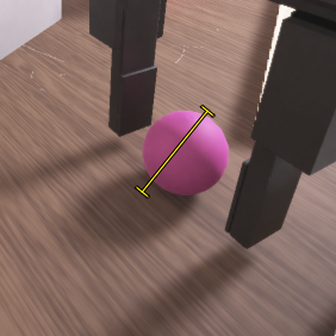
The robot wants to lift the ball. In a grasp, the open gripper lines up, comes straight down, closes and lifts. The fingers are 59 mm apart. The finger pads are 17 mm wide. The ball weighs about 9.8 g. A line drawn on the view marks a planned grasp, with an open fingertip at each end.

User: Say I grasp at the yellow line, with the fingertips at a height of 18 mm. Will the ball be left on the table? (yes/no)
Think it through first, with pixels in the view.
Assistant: Open fingertips: (142, 191) and (207, 111)
Way in: clear.
The fingers overlap it by 13 mm from their tips.
Width at the pads: 30 mm
Once gripped, the pads press on it about 10° from head-on.
Weight: about 9.8 g
Center of mass: (184, 152), 2 mm horizontally from the middle of where it's gripped
The pads can hold that.
Answer: no
